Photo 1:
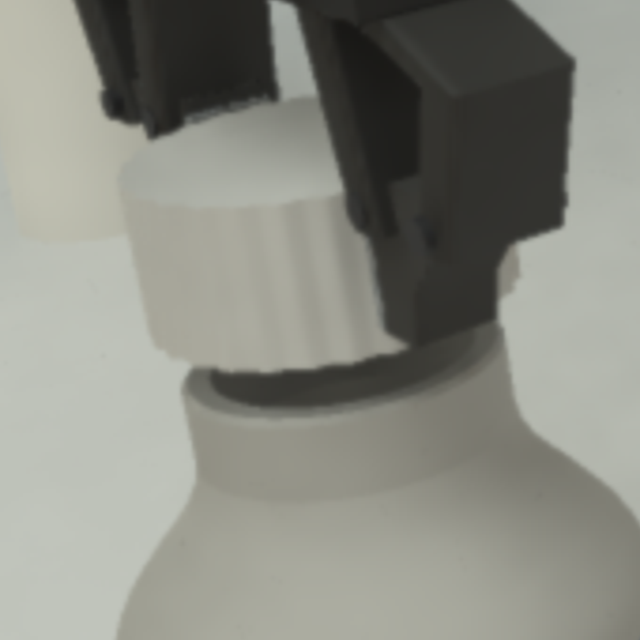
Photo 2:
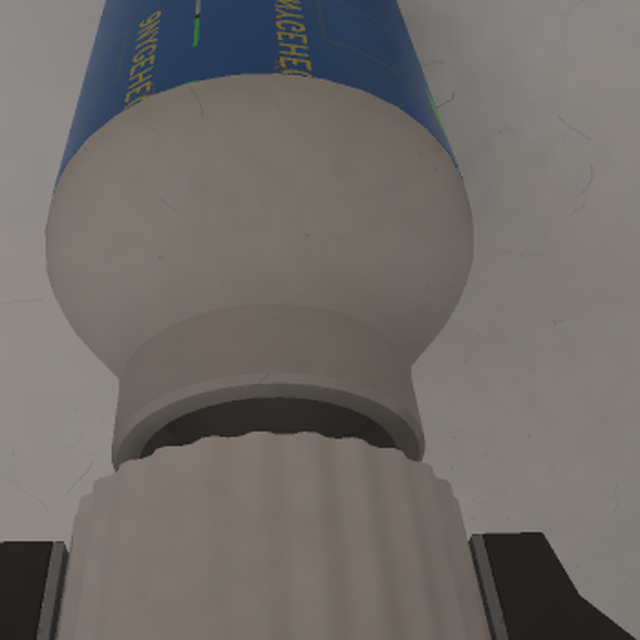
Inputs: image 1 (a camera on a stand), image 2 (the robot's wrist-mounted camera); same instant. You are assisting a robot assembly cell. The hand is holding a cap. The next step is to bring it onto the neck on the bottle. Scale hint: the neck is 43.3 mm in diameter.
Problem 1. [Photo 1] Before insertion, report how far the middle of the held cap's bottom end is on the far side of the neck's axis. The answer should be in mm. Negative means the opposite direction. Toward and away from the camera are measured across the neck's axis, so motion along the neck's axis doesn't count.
-0.4
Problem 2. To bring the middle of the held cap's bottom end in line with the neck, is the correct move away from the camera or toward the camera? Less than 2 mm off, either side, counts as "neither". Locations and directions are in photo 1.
neither
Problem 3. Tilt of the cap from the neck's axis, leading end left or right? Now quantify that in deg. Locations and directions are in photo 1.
0 degrees
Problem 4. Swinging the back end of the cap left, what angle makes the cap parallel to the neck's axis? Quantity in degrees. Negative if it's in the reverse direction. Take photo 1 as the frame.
0
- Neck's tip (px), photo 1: x=343, y=353
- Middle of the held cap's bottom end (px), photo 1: x=337, y=297
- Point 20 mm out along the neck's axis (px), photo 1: x=318, y=213
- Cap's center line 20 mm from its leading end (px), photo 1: x=311, y=155
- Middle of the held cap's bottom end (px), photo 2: x=267, y=528
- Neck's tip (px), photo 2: x=268, y=467
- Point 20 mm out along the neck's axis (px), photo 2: x=275, y=630
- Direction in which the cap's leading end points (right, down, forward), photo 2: [-0.02, -0.68, 0.74]
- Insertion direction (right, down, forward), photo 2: [-0.02, -0.68, 0.74]
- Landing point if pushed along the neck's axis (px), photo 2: x=264, y=468
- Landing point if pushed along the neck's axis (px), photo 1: x=347, y=353
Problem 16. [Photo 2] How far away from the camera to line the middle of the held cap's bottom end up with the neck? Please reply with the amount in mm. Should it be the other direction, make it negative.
-0.3
